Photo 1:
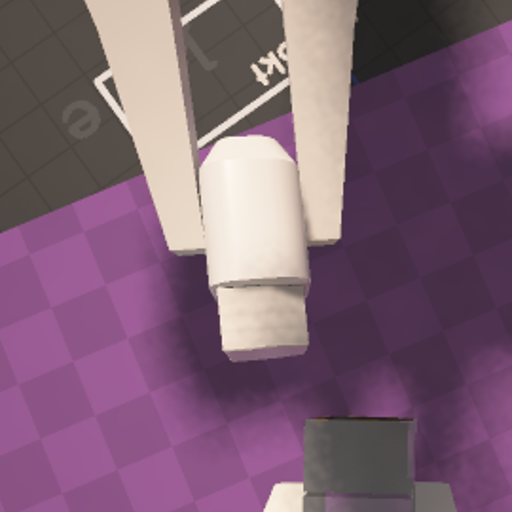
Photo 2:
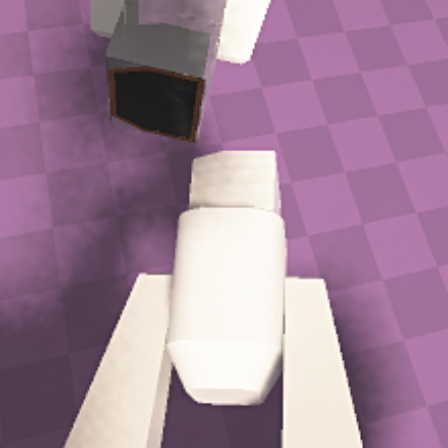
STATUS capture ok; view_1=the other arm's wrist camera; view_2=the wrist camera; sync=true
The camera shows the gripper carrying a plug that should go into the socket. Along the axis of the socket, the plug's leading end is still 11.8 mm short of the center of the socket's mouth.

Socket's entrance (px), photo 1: [366, 418]
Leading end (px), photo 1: [268, 353]
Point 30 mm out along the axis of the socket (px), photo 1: [369, 259]
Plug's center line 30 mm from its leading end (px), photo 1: [252, 197]
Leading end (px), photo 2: [238, 176]
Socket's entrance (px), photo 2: [154, 103]
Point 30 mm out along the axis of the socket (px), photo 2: [112, 248]
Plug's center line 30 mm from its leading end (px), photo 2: [229, 341]
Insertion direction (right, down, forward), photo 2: [0.16, -0.85, 0.50]
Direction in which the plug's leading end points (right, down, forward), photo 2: [0.03, -0.87, 0.49]
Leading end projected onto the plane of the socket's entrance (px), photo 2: [249, 122]
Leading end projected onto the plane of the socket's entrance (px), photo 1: [266, 416]

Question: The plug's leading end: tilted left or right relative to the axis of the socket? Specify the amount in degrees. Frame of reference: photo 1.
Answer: Right, 7.4 degrees

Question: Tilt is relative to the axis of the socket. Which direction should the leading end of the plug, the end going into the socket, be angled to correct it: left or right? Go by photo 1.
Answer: left

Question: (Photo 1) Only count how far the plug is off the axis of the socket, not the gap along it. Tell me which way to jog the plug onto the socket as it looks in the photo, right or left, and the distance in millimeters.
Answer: Right, 19 millimeters

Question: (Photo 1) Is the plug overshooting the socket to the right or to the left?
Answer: left

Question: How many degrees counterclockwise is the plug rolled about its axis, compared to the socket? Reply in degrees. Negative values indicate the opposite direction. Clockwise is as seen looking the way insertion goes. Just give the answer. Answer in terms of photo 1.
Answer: 13.0

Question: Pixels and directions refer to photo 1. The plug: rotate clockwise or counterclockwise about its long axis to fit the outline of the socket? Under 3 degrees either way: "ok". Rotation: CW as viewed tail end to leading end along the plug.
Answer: Clockwise

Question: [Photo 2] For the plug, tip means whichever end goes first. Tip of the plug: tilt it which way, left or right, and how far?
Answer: 7.5° to the right

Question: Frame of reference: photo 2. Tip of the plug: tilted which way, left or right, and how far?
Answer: 7.5° to the left
